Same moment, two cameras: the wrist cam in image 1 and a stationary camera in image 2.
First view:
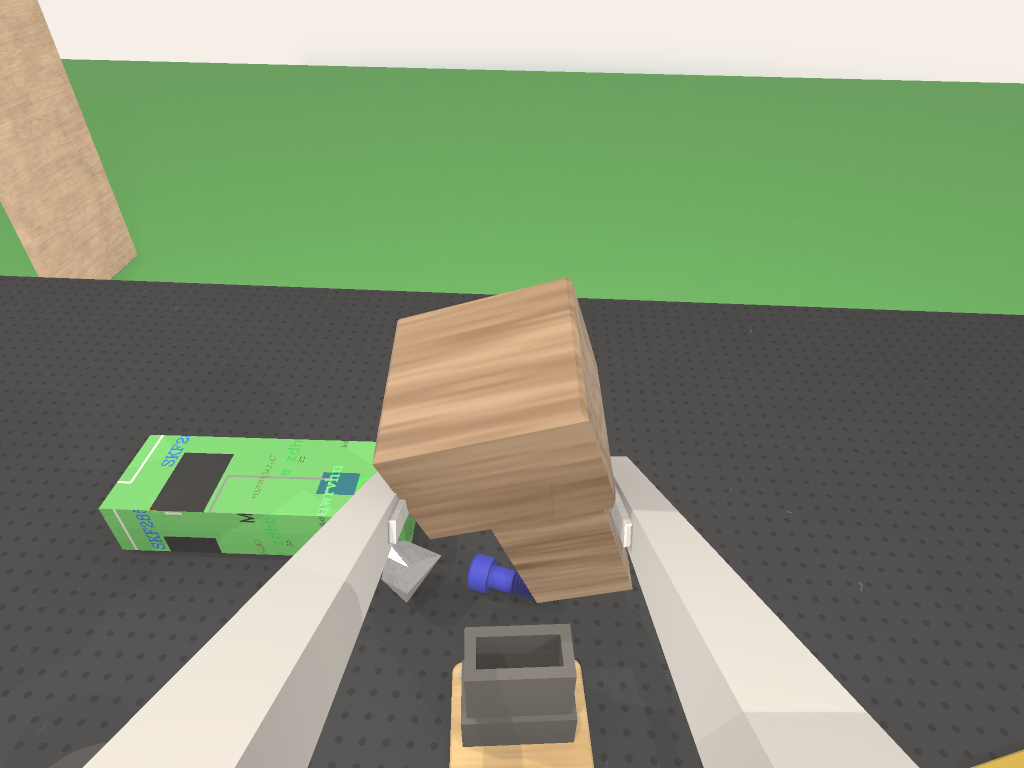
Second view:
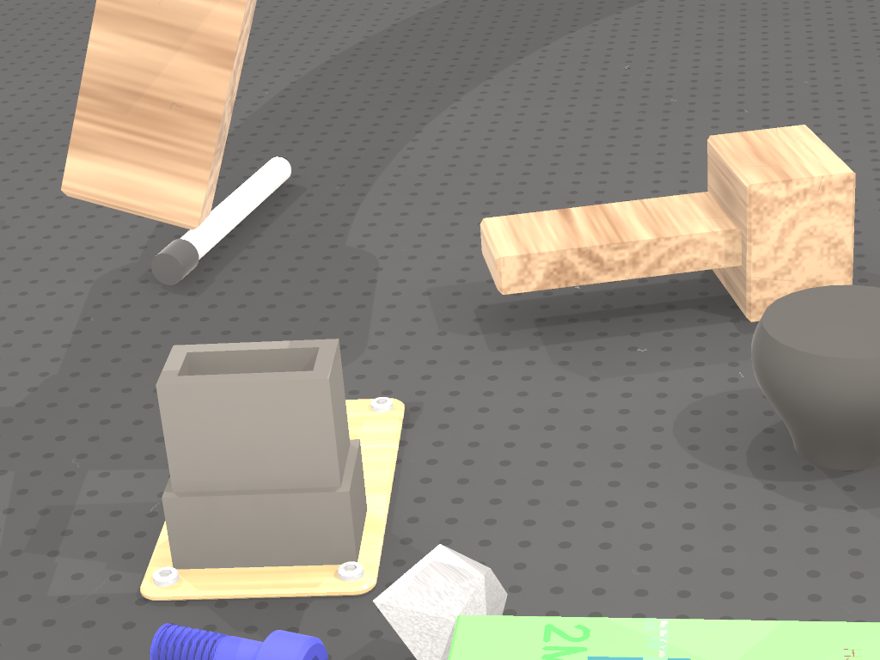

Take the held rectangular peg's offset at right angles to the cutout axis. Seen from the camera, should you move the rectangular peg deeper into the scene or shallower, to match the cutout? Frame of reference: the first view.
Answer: Shallower
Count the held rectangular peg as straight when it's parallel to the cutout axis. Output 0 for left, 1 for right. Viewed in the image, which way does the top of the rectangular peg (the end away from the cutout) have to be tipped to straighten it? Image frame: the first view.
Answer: 1
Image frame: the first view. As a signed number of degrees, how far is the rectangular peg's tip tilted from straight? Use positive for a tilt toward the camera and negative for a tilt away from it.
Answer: -10.0°
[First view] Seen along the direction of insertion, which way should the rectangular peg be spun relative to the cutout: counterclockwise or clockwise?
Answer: It should be spun counterclockwise.
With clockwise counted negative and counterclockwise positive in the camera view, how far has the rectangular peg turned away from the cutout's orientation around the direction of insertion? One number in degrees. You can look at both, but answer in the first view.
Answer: -3.1°
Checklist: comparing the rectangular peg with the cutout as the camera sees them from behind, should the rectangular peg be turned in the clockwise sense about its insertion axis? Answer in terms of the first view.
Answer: No
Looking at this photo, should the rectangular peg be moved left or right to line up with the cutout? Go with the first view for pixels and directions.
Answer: It should be moved left.
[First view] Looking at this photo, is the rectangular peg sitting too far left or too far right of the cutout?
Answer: It's sitting too far right.
